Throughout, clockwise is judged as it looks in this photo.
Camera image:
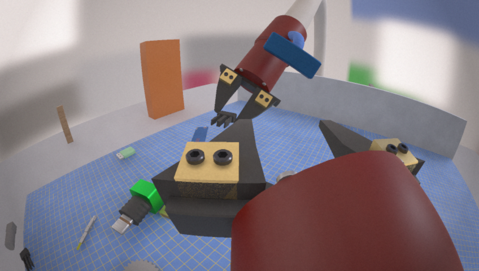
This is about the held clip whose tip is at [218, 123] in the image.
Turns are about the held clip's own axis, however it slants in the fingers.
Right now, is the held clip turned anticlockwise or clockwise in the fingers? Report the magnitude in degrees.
anticlockwise, 22°
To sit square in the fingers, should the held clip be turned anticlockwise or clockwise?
clockwise
